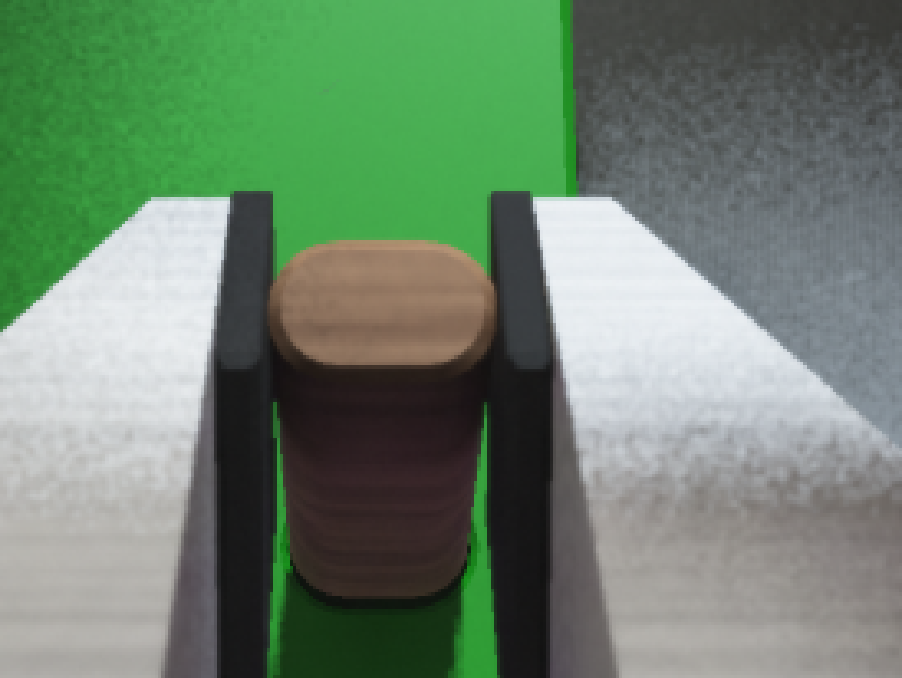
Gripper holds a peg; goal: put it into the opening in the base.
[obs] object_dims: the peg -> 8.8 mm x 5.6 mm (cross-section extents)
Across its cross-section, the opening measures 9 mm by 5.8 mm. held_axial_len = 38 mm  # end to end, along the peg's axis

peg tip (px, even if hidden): [378, 541]

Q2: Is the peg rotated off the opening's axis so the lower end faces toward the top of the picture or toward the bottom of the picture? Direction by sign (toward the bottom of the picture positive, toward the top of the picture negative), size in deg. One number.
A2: 0
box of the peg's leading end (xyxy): [300, 495, 457, 588]
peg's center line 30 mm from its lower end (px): [381, 365]
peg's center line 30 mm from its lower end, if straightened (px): [381, 365]

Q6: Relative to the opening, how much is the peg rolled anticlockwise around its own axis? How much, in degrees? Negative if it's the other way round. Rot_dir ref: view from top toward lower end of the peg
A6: 0

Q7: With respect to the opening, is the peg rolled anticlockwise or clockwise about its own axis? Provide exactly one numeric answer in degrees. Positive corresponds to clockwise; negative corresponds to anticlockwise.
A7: 0

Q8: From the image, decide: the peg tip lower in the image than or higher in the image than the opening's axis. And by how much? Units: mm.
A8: 0.0 mm
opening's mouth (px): [379, 547]
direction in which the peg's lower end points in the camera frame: [0.00, 0.48, 0.88]

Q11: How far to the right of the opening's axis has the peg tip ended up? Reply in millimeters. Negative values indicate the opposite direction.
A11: 0.0
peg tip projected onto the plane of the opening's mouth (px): [378, 547]
